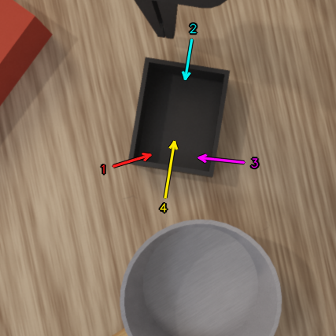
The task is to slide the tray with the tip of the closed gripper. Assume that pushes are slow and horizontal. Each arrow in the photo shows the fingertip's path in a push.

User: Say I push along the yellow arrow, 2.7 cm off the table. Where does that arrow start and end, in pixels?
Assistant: From (165, 197) to (174, 141)

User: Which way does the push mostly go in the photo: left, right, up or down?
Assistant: up

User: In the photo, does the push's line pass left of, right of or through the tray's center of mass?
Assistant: Through it

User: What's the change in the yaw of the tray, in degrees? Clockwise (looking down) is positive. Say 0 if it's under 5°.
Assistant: 0
